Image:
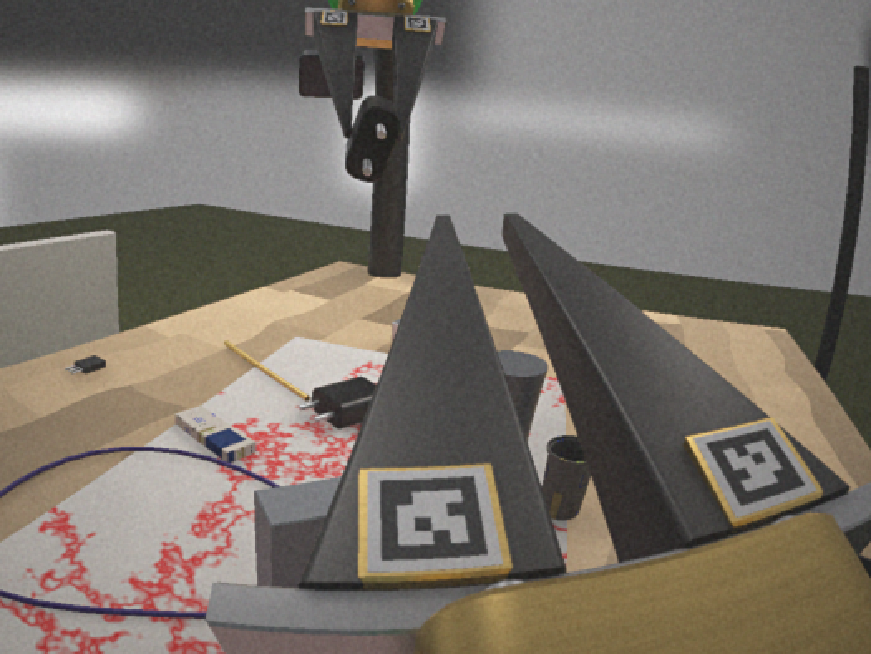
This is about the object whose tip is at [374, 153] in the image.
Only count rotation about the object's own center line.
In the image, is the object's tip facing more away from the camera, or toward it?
Toward
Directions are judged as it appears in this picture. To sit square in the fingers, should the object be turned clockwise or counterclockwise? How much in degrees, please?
Counterclockwise, 16°
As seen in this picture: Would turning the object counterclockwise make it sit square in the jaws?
Yes
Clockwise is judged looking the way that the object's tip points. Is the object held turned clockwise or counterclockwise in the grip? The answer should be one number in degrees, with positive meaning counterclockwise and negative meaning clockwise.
+16
